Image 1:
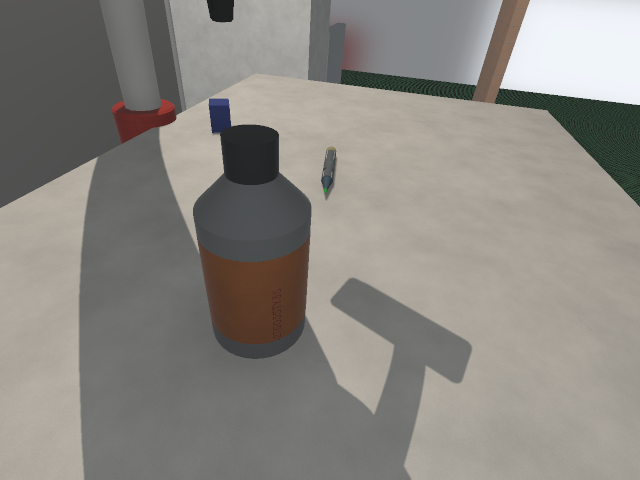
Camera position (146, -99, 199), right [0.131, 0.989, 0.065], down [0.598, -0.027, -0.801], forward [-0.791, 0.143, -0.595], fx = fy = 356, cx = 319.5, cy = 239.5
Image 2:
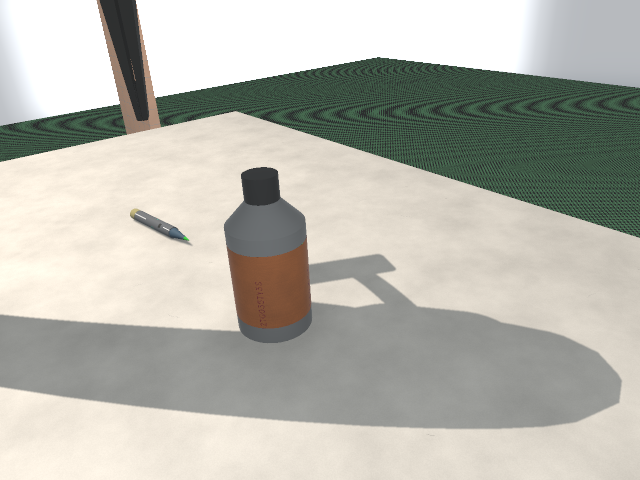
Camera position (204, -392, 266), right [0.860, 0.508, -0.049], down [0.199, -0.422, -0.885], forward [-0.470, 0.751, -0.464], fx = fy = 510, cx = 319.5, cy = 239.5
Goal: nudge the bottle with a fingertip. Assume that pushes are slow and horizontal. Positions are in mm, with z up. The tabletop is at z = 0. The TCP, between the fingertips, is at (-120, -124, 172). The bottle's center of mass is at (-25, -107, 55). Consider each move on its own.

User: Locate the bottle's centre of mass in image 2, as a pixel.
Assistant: (269, 265)

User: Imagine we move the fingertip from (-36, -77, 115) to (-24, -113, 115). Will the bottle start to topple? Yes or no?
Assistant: Yes

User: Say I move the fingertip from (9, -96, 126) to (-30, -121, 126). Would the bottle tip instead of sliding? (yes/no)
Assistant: yes

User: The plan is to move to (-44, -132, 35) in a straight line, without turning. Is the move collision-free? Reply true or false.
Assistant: false

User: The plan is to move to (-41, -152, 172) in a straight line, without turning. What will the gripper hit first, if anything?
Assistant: Nothing

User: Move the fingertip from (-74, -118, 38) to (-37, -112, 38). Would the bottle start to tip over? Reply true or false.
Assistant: false
